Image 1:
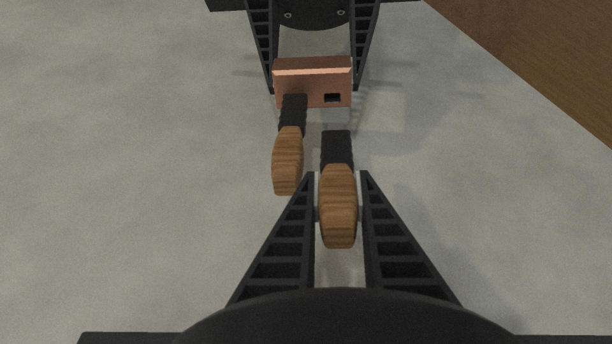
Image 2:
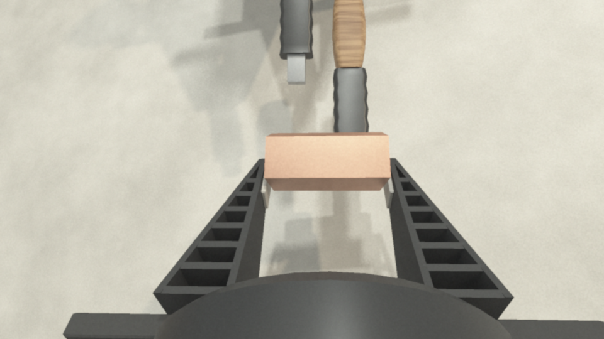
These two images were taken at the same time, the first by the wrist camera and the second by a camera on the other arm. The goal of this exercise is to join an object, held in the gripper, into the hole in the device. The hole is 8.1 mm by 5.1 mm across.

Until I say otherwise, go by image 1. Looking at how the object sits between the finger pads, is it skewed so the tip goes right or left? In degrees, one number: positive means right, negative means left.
0
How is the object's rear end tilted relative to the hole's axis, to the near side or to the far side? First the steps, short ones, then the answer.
If it were straight, the object would be seen about 36° from end-on
It's seen about 25° from end-on
Its rear end leans 36 - 25 = 11° to the near side, so its tip points to the far side
Answer: near side
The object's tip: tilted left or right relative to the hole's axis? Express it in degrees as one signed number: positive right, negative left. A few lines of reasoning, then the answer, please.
Tip at [335, 126]
50 mm back along its center line: [337, 185]
If it were straight, that would be at [338, 204]
The difference has a component of 0.3 px left
At about 2.71 px/mm, that's 0.3 / 2.71 = 0.1 mm
Its rear end leans asin(0.1 / 50) = 0° that way
Answer: 0
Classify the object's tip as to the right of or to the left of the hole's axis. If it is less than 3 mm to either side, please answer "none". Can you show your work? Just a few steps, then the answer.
Tip at [335, 126], hole at [332, 98]
Gap along the axis ≈ 26.1 mm
Pushed straight in, it lands at [334, 98]
Its miss has a component of 2.5 px right
Scale that way ≈ 1.89 px/mm
Offset = 2.5 / 1.89 = 1.3 mm
Answer: none
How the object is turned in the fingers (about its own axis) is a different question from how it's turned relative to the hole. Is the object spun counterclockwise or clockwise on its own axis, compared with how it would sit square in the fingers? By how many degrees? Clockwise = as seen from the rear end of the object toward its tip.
0°
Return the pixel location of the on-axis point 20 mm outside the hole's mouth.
[332, 119]
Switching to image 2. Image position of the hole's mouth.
[299, 145]
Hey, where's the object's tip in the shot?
[296, 83]
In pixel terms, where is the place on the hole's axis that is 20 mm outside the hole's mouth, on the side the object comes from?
[299, 97]
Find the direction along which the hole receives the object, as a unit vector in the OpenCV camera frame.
[-0.01, 0.97, -0.25]
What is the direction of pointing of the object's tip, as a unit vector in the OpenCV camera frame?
[0.00, 1.00, -0.06]
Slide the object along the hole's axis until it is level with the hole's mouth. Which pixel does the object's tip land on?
[295, 146]
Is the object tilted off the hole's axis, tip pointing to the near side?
no
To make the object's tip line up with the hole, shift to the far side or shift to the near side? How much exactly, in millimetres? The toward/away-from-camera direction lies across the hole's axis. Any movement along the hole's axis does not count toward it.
near side, 0.3 mm
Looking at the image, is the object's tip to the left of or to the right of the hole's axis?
left
